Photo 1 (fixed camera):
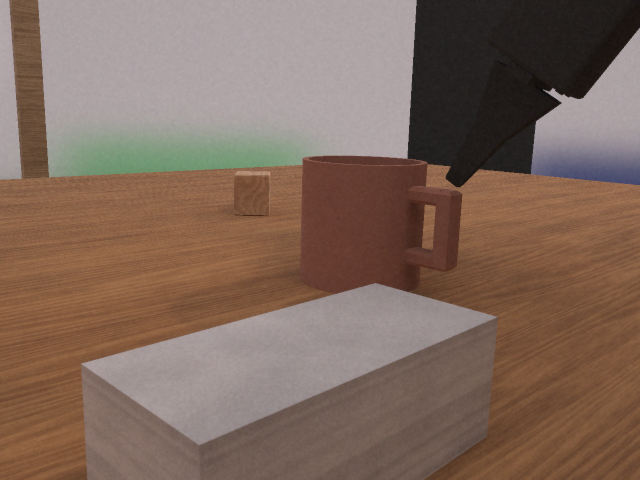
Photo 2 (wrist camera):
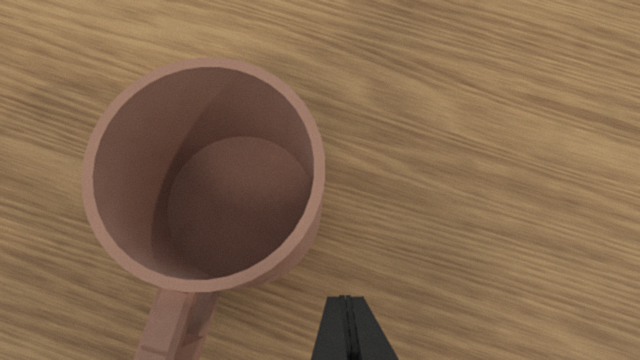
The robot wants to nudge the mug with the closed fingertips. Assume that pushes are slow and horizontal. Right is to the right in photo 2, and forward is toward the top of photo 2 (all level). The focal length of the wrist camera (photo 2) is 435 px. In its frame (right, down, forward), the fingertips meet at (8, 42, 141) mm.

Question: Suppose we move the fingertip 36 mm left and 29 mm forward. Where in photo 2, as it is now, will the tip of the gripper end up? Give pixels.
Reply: (237, 220)

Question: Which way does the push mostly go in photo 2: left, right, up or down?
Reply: left

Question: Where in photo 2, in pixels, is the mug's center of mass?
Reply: (225, 208)

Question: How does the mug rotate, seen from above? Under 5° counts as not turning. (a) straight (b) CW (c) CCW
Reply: a

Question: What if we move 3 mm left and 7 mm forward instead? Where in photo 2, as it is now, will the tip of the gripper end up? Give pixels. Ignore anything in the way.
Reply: (333, 287)

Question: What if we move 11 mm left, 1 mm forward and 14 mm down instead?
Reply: (310, 303)
